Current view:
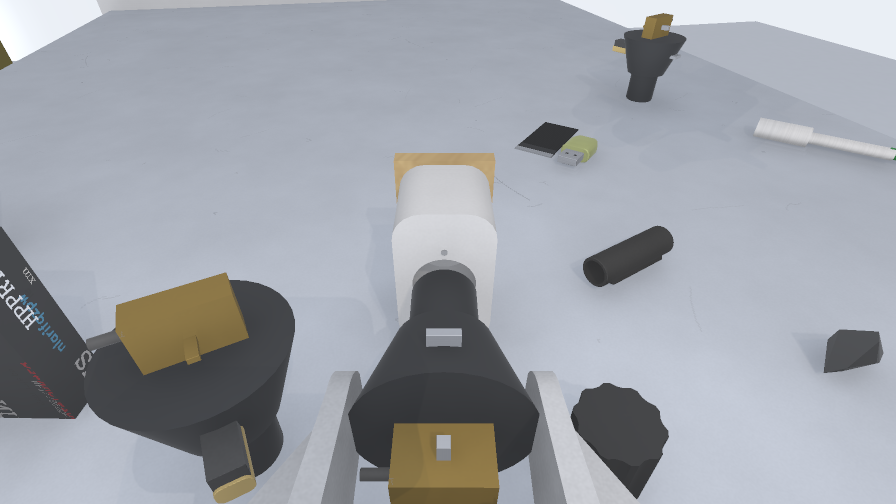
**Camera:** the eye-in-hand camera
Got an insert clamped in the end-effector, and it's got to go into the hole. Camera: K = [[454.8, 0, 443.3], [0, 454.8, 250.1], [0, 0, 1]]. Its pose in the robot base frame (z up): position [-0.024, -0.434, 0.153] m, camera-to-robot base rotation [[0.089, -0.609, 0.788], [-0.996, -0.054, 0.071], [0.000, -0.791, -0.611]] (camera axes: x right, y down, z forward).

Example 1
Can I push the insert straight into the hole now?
Yes. It's lined up and straight, so guide it straight in.

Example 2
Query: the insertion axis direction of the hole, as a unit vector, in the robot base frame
[1.00, 0.09, 0.00]

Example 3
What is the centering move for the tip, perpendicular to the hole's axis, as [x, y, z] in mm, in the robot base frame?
[0.0, 0.0, -0.1]

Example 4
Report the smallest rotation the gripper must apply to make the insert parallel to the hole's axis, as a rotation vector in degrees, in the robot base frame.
[0, 0, 0]

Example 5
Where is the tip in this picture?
[444, 292]

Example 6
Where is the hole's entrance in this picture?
[444, 284]

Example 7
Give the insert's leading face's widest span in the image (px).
61

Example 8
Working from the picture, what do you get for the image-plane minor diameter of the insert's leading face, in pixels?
45

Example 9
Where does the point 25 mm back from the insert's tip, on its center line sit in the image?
[444, 356]

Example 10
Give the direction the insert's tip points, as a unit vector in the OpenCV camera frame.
[0.00, -0.61, 0.79]

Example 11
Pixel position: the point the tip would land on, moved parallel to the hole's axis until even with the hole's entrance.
[444, 284]
